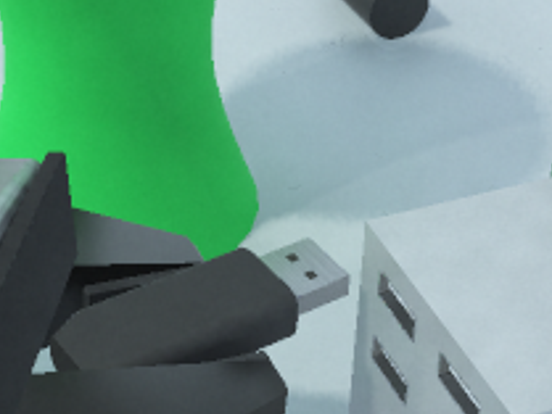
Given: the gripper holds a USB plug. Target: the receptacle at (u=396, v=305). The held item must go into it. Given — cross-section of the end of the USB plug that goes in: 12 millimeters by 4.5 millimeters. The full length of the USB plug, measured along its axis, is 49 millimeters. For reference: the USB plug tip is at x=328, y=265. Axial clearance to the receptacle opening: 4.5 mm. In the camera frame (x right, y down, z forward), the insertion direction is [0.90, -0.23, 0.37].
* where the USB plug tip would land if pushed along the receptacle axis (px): x=352, y=259
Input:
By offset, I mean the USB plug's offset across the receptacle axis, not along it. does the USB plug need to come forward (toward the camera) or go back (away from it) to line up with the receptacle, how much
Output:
forward, 13.6 mm
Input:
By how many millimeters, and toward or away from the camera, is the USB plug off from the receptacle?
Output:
13.6 mm away from the camera.
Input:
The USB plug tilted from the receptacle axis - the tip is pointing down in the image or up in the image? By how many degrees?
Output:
up, 8°
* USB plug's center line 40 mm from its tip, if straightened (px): x=98, y=321
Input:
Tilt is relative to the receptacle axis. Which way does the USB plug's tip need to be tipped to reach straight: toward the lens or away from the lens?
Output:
Toward the lens, by 9°.
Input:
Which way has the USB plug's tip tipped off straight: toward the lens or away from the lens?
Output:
Away from the lens, by 9°.
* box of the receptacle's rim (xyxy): [379, 271, 415, 340]
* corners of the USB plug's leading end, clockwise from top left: x=308, y=236, x=351, y=274, x=349, y=295, x=307, y=256
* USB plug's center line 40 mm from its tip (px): x=119, y=351
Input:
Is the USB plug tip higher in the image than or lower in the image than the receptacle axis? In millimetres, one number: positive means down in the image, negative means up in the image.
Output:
-9.1
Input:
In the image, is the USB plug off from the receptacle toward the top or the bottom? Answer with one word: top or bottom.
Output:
top
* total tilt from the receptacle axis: 12°
